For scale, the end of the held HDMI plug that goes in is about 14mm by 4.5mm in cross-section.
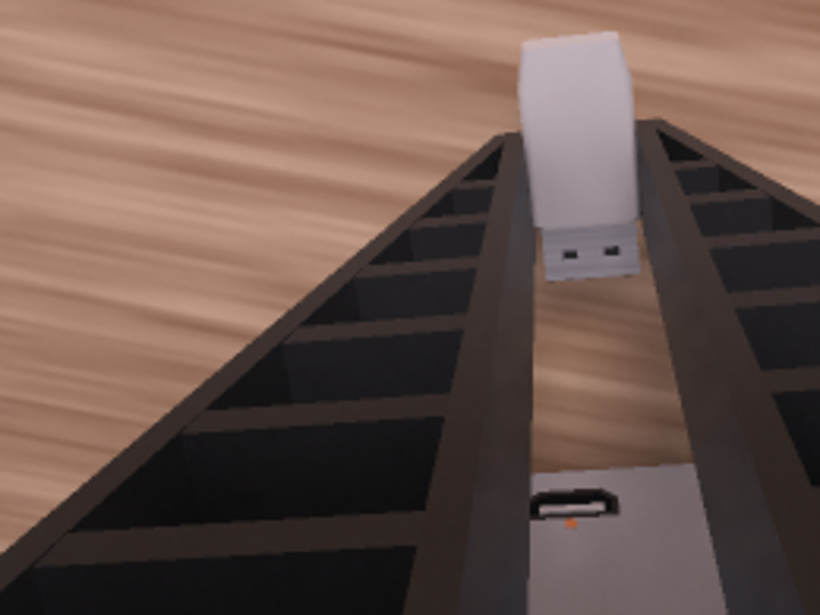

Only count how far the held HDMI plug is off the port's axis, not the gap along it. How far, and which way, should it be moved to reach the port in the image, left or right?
8 mm left
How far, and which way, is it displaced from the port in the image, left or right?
8 mm right
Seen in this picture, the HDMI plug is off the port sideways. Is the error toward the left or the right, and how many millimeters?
Toward the right, 8 mm
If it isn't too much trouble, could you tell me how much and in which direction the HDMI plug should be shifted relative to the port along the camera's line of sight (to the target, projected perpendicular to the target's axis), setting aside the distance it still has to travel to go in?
8 mm away from the camera
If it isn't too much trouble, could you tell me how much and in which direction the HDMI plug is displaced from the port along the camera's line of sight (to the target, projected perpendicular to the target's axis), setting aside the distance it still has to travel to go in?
8 mm toward the camera
